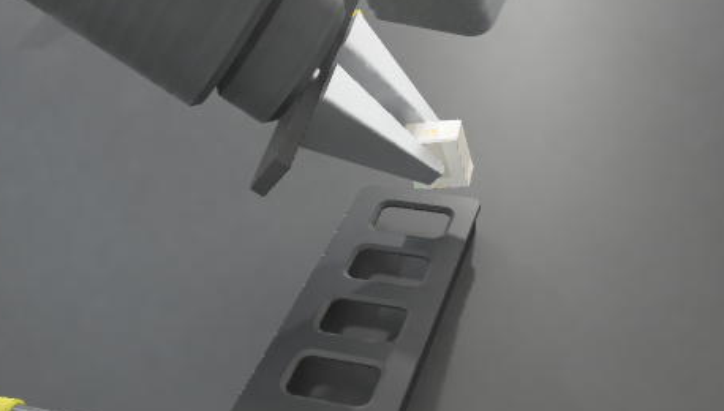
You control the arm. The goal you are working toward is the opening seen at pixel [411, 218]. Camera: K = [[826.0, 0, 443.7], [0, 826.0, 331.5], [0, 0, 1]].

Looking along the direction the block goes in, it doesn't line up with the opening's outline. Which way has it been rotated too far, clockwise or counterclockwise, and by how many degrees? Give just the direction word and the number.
counterclockwise 4
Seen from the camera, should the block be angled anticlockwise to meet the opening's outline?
No
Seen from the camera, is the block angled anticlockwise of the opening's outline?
Yes
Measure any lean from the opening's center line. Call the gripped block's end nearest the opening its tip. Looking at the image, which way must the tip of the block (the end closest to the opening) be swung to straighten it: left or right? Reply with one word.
left
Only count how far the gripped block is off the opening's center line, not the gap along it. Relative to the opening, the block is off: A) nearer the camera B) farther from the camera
B
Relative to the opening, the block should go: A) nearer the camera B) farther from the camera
A
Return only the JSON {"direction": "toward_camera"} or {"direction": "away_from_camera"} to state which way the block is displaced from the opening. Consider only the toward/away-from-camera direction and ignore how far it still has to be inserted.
{"direction": "away_from_camera"}
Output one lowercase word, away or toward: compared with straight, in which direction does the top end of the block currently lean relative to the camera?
toward
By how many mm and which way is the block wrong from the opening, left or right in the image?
14.4 mm right
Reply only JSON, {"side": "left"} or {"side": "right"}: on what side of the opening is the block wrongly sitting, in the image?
{"side": "right"}
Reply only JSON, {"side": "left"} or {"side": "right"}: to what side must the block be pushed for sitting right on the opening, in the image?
{"side": "left"}
